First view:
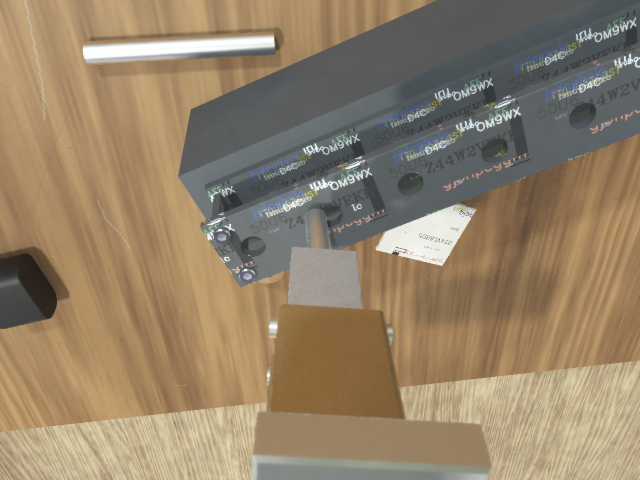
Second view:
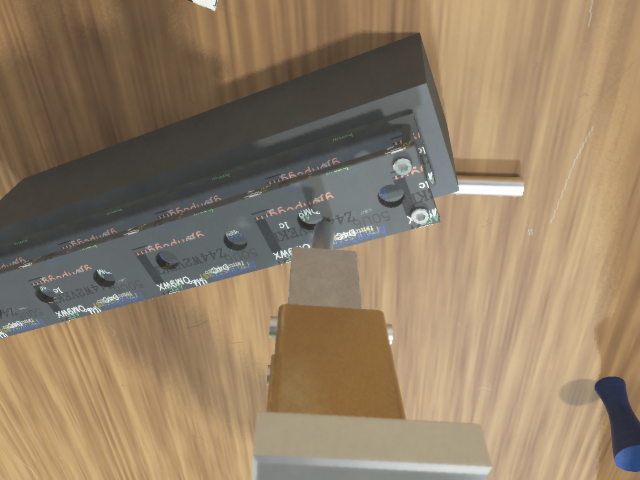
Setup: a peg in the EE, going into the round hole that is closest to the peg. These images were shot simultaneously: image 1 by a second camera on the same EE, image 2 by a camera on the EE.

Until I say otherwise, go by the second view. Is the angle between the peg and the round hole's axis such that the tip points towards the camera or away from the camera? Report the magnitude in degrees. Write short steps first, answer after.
If it were straight, the peg would be seen about 35° from end-on
It's seen about 31° from end-on
Its rear end leans 35 - 31 = 4° towards the camera, so its tip points away from the camera
Answer: 4° away

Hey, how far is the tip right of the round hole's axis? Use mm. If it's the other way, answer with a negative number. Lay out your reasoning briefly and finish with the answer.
Tip at (324,229), round hole at (309,219)
Gap along the axis ≈ 3.0 mm
Pushed straight in, it lands at (325,225)
Its miss has a component of 16.2 px right
Scale that way ≈ 2.83 px/mm
Offset = 16.2 / 2.83 = 5.7 mm
Answer: +5.7

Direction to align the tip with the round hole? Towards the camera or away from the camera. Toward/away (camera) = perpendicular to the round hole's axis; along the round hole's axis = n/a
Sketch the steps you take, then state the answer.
The second view: tip at (324,229), round hole at (309,219)
The first view: tip at (315,217), round hole at (330,216)
Let g be the gap along the axis, d the offset away from the second view's camera, and s the offset to the right in the second view
s ≈ 5.7 mm
In the second view it looks 2.5 mm out along the axis: 0.56 g + 0.83 d - 0.02 s = 2.5
In the first view it looks -0.8 mm out along the axis: 0.57 g - 0.77 d - 0.28 s = -0.8
Solving: g = 3.0 mm, d = 1.2 mm
Answer: towards
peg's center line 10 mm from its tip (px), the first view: (317,235)
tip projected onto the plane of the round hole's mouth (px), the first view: (314,212)

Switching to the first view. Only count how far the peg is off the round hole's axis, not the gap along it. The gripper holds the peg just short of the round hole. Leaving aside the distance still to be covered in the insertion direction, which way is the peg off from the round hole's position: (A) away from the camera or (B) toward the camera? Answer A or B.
B

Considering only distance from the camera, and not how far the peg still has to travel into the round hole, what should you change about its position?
Move it farther from the camera
